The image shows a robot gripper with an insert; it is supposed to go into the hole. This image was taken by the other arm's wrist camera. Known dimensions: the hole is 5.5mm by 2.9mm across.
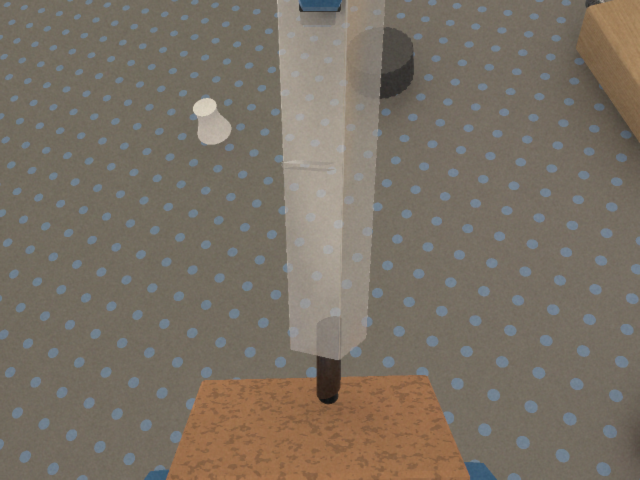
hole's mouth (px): (328, 395)
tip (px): (328, 391)
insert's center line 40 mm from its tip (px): (331, 85)
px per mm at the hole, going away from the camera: 3.2
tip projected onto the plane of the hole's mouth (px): (328, 408)
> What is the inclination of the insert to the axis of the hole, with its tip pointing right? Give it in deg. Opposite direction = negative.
-1.5
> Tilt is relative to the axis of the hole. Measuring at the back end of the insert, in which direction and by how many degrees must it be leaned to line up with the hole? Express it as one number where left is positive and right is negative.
+1.5°
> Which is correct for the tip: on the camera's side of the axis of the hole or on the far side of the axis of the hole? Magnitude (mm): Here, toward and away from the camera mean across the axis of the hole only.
camera's side, 3.9 mm
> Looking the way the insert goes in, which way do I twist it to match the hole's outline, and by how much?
Counterclockwise, 29.1°
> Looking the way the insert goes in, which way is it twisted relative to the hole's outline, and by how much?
Clockwise, 29.1°
